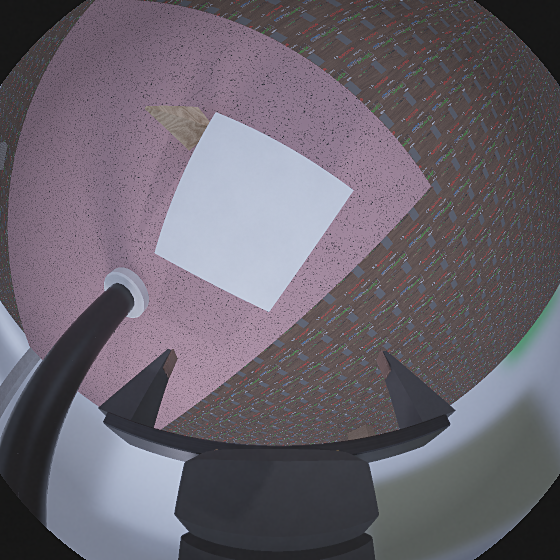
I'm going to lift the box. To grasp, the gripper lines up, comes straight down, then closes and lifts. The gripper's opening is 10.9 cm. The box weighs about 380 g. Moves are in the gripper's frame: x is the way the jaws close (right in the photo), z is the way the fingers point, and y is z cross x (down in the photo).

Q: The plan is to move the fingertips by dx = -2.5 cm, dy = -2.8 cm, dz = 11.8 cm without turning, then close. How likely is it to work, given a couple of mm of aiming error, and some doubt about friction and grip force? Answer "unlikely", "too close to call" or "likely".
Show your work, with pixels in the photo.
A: Open fingertips: (195, 238) and (309, 237)
Their height above the table: 7.0 cm
Way in: a finger hits the box at (315, 241).
Answer: unlikely

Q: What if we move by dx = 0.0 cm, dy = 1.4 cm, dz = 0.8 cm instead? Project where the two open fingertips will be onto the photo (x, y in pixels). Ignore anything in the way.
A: (186, 359) and (367, 361)

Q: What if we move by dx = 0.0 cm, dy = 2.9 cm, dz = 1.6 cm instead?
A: (196, 366) and (357, 367)
